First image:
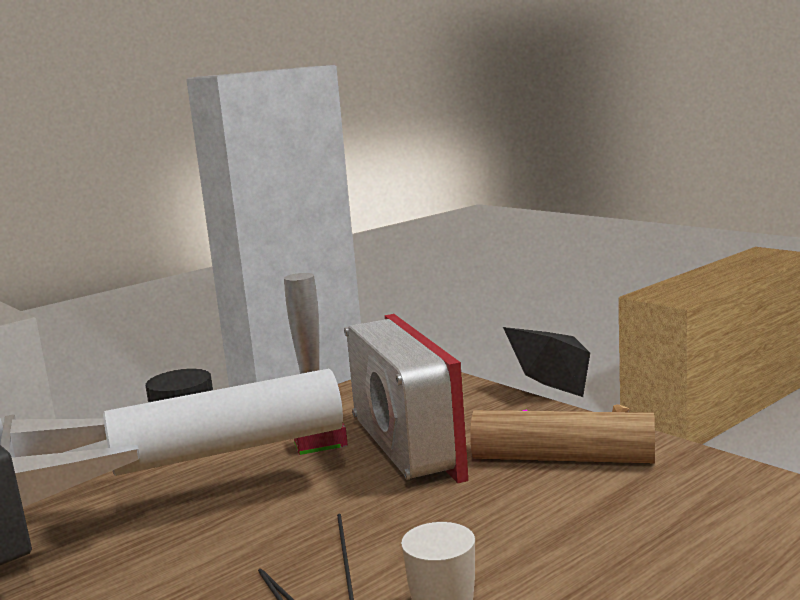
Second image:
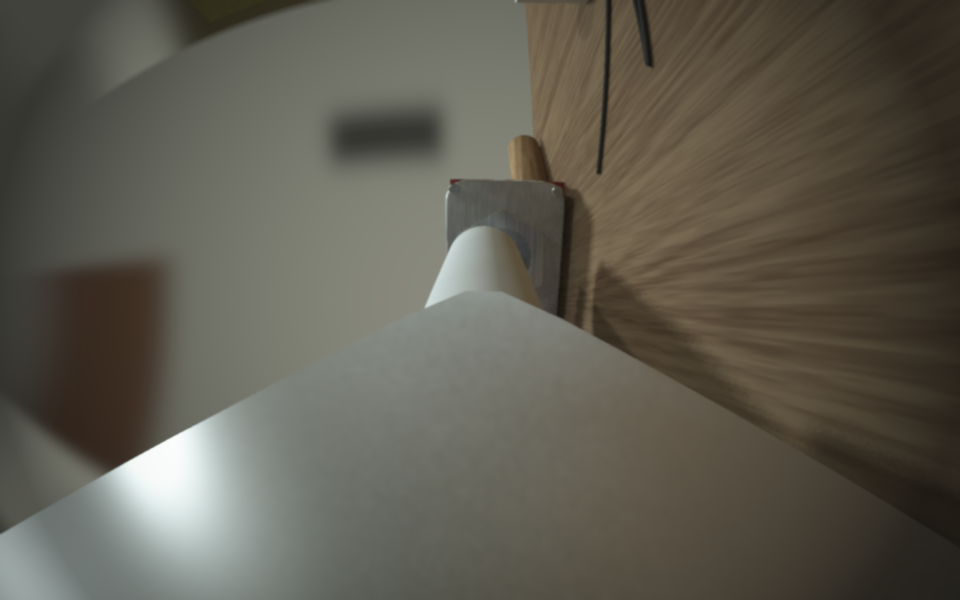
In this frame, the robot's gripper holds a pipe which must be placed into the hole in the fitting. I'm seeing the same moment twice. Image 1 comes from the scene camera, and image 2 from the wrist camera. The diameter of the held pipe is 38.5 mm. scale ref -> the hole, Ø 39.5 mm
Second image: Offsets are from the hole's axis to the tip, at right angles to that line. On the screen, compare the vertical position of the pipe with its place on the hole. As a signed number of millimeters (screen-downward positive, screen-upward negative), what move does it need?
+6 mm

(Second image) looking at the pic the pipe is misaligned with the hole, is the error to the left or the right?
to the left

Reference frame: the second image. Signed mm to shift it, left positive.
-11 mm

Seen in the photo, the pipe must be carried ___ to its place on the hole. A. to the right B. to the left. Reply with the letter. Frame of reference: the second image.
A
